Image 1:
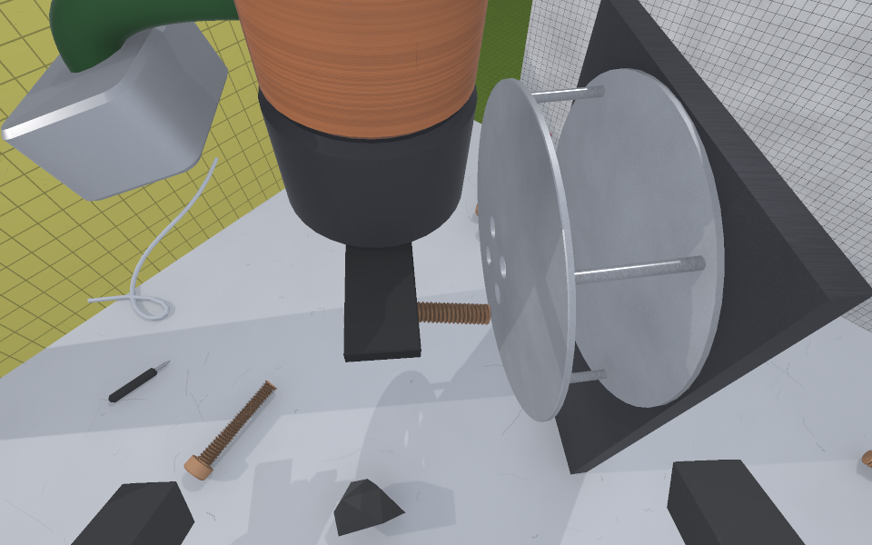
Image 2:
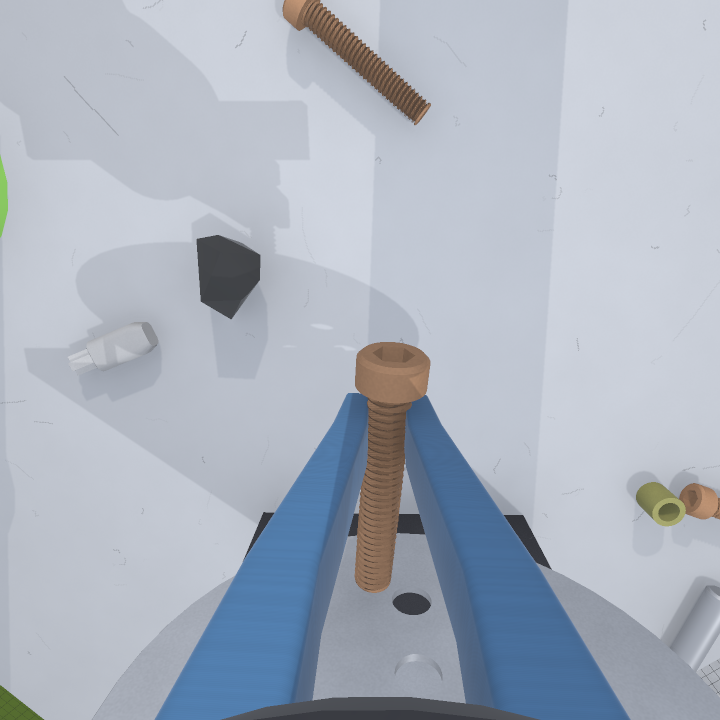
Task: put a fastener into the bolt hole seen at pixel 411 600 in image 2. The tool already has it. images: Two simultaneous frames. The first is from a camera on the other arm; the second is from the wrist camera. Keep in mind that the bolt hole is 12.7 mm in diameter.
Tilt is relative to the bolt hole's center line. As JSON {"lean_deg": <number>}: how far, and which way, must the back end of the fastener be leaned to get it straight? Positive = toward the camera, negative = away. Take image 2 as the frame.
{"lean_deg": -10}

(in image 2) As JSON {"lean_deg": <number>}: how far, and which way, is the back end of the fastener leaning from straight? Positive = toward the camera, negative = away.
{"lean_deg": 10}

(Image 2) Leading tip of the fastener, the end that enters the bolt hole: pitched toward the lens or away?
Away

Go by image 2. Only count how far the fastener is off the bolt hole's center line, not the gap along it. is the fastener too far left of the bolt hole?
yes

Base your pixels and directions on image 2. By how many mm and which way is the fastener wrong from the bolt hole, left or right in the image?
12.5 mm left

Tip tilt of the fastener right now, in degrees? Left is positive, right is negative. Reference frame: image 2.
+5°
